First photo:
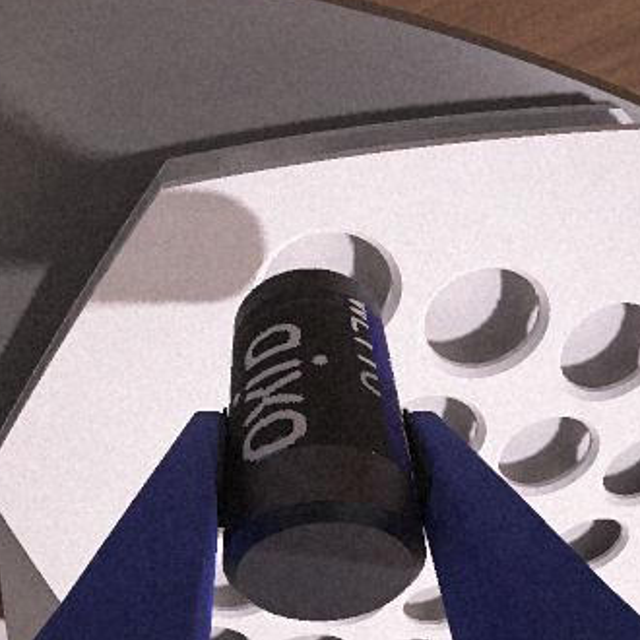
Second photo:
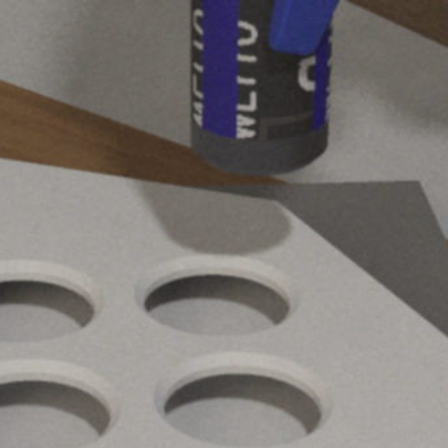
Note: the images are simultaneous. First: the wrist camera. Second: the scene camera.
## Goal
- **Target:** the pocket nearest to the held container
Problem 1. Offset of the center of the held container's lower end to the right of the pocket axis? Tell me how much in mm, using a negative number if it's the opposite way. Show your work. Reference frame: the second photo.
Leading end at x=258, y=151, pocket at x=217, y=293
Gap along the axis ≈ 27.7 mm
Pushed straight in, it lands at x=252, y=269
Its miss has a component of 34.0 px right
Scale that way ≈ 4.71 px/mm
Offset = 34.0 / 4.71 = 7.2 mm
Answer: 7.2

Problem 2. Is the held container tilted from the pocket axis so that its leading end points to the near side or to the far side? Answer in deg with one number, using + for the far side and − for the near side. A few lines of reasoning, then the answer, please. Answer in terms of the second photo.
Leading end at x=258, y=151
30 mm back along its center line: x=261, y=11
If it were straight, that would be at x=266, y=13
The difference has a component of 1.9 px to the far side
At about 1.91 px/mm, that's 1.9 / 1.91 = 1.0 mm
Its tail end leans asin(1.0 / 30) = 2° that way, so its leading end points to the near side
Answer: -2

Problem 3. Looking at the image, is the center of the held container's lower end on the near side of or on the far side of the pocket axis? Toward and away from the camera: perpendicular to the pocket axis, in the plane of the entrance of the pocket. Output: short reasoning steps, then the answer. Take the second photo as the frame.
The second photo: leading end at x=258, y=151, pocket at x=217, y=293
The first photo: leading end at x=307, y=325, pocket at x=328, y=294
Let g be the gap along the axis, d the offset away from the second photo's camera, and s the offset to the right in the second photo
s ≈ 7.2 mm
In the second photo it looks 29.7 mm out along the axis: 0.87 g + 0.49 d = 29.7
In the first photo it looks -5.1 mm across the axis (right is positive): -0.82 d + 0.57 s = -5.1
Solving: g = 27.8 mm, d = 11.2 mm
Answer: Far side
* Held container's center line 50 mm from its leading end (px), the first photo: x=323, y=535
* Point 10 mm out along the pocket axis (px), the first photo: x=333, y=318
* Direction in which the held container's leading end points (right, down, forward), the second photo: [0.02, 0.84, 0.55]
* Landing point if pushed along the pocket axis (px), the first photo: x=296, y=253

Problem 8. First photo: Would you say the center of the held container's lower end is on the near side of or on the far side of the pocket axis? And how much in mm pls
Near side, 12.2 mm

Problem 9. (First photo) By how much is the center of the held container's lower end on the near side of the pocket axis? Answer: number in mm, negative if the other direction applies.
12.2
